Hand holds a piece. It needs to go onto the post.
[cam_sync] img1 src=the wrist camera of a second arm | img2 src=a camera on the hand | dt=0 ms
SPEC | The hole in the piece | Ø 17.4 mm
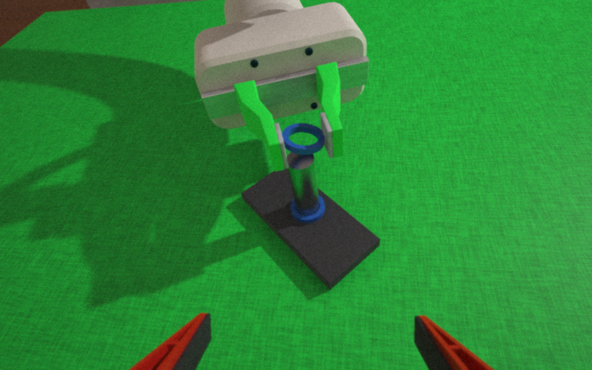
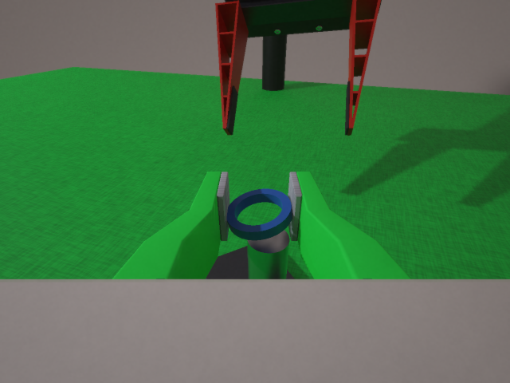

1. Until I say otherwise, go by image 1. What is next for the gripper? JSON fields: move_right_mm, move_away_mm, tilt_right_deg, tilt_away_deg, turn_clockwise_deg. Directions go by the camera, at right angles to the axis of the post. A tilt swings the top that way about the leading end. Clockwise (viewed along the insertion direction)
{"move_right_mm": -3.1, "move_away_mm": -1.9, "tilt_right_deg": -10, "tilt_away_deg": -5, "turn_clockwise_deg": 0}
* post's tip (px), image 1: (300, 158)
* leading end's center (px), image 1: (303, 141)
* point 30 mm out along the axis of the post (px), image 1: (293, 118)
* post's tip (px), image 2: (268, 238)
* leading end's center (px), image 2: (260, 217)
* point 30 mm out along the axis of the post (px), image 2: (270, 170)
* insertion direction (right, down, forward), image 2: [0.00, 0.85, 0.53]
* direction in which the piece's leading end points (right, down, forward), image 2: [0.18, 0.80, 0.57]
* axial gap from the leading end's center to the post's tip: 0.0114 m
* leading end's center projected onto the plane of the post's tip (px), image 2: (259, 240)
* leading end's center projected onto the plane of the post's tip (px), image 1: (305, 155)
